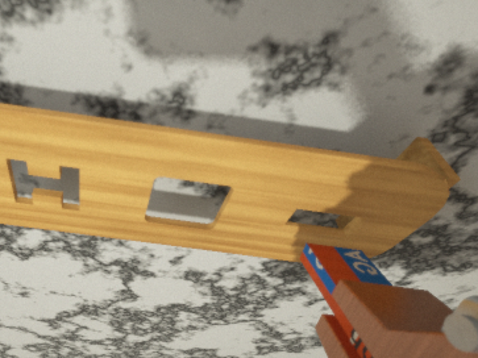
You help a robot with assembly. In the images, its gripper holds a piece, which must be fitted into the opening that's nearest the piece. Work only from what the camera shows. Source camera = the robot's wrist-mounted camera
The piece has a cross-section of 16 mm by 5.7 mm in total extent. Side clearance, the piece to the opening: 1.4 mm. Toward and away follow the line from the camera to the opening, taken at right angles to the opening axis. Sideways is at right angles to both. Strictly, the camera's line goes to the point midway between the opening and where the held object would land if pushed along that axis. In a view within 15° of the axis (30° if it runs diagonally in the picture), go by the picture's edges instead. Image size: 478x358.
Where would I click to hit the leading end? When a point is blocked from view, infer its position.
[329, 253]
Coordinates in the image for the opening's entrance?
[322, 223]
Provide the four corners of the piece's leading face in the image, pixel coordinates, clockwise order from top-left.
[306, 243], [357, 250], [351, 262], [301, 256]
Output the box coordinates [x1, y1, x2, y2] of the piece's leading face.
[301, 243, 357, 262]
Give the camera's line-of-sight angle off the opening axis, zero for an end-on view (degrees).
59°
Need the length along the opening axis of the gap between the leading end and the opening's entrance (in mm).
7.5 mm
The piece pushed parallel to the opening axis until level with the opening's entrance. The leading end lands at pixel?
[320, 230]
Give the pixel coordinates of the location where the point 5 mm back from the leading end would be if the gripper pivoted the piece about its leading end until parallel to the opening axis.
[335, 269]
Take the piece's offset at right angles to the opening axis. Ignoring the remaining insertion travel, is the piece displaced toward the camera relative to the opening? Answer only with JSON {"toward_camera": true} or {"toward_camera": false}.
{"toward_camera": false}
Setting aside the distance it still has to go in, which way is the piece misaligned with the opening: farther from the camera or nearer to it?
Farther
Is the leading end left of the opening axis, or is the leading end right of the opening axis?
left
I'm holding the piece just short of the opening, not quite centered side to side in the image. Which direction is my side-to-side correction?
Rightward.
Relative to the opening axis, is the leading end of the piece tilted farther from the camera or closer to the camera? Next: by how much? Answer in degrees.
farther, 17°
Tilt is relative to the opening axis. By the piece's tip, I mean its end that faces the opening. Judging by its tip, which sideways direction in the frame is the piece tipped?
Left
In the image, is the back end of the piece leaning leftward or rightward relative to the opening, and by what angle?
Rightward, 13°
